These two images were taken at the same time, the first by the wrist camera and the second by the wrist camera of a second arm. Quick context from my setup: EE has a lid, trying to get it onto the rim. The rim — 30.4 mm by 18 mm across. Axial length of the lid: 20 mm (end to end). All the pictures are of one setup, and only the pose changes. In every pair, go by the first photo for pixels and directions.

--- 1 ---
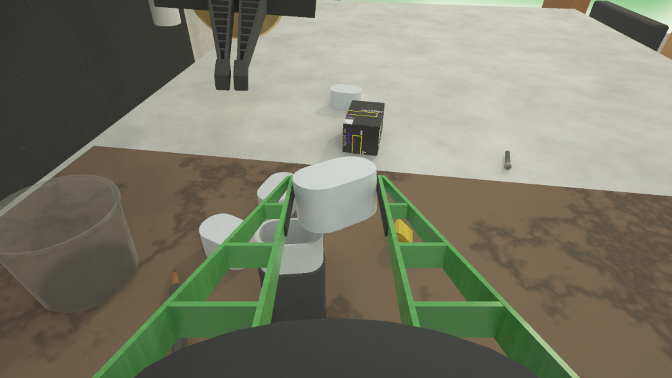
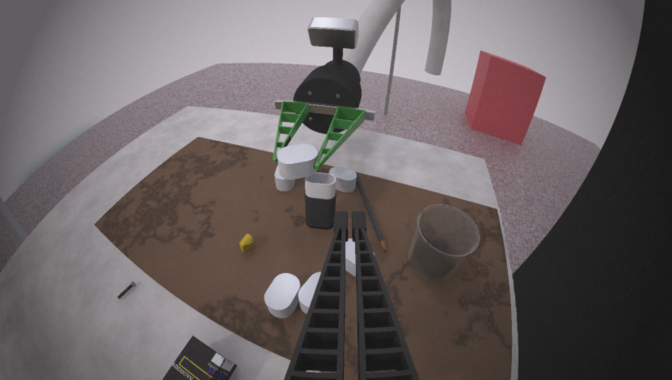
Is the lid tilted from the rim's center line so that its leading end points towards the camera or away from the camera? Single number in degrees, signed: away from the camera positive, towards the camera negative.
-9

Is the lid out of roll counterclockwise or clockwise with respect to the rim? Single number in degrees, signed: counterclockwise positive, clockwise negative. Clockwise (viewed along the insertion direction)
26

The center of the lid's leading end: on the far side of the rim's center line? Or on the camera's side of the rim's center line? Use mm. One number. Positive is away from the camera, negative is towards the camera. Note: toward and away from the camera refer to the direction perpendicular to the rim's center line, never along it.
1.2

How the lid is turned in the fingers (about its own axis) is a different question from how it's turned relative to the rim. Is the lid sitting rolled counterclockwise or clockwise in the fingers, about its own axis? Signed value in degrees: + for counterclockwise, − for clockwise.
31
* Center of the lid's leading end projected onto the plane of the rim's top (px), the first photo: (337, 227)
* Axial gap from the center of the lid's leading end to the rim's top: 8.8 mm

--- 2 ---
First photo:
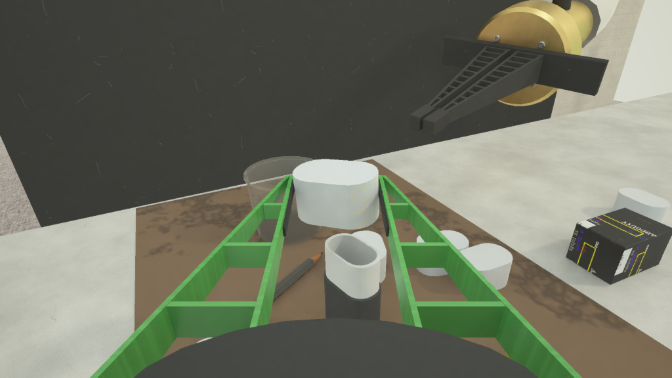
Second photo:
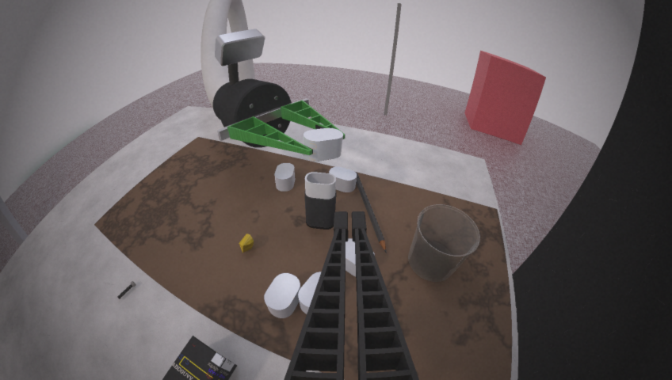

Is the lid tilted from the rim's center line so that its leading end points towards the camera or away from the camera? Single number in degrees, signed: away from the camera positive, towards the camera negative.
0

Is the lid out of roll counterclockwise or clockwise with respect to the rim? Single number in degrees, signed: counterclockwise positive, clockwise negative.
30

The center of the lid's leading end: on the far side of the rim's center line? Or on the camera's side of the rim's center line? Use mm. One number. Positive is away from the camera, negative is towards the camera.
-4.8

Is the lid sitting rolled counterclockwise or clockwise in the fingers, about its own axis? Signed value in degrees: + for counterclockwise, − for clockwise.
-20
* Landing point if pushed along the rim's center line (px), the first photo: (338, 255)
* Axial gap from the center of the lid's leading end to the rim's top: 23.1 mm

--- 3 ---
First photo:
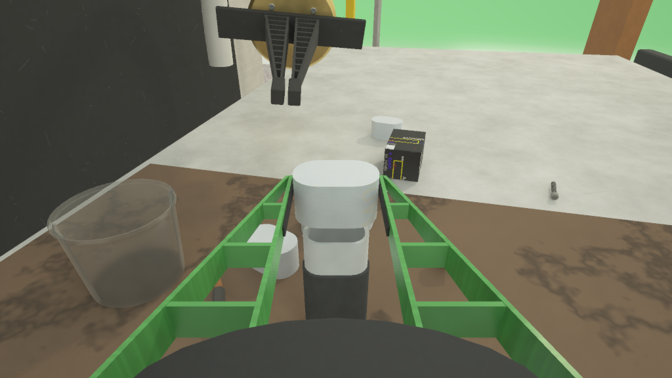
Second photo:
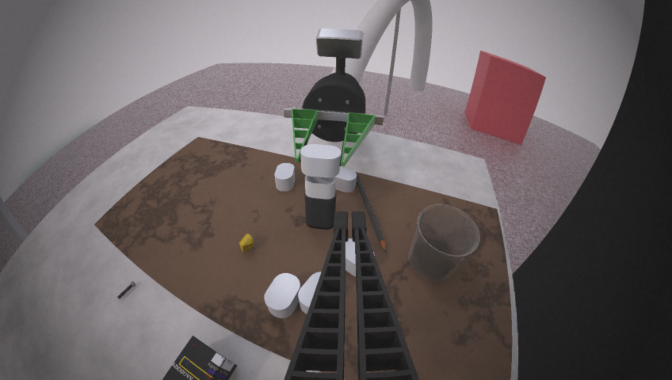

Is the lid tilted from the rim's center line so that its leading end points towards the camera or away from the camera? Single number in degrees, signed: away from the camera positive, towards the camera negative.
0

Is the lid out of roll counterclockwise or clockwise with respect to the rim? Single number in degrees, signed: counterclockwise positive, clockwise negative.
0

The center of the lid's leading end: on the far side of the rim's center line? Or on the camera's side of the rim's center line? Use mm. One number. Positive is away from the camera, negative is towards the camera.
0.0

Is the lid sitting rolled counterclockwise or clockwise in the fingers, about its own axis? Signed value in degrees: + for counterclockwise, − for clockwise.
0
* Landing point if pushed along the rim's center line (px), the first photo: (336, 231)
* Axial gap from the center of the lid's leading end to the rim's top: 10.3 mm

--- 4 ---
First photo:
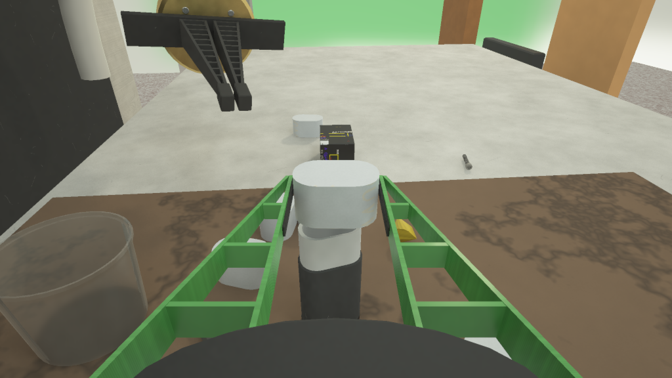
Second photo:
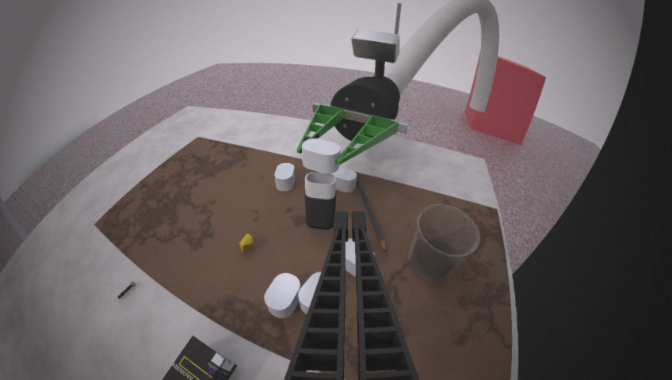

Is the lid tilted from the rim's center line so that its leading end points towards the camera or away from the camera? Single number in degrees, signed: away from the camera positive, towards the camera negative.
0

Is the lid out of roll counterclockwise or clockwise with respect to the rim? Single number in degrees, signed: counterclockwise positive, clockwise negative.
-19

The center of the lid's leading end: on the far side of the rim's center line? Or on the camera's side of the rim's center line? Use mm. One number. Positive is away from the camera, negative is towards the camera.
-6.2

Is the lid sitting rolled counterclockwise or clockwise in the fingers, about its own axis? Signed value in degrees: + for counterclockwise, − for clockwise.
0
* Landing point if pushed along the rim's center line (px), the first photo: (335, 233)
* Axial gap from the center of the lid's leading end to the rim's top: 11.3 mm

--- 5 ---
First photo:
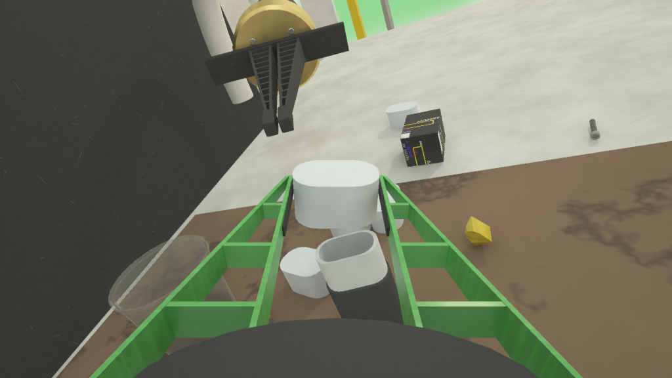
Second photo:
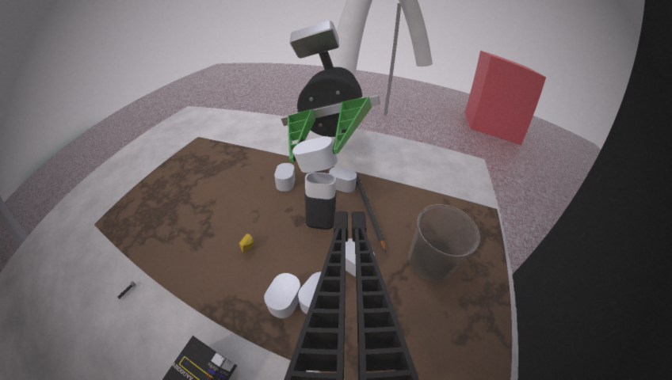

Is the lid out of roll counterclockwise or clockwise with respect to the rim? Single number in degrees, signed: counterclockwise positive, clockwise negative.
0

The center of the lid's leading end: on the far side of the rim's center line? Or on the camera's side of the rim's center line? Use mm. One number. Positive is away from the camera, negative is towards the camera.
1.5

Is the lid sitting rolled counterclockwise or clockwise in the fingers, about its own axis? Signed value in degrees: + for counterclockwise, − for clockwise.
0
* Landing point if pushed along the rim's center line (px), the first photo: (348, 243)
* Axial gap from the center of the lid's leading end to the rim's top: 18.1 mm
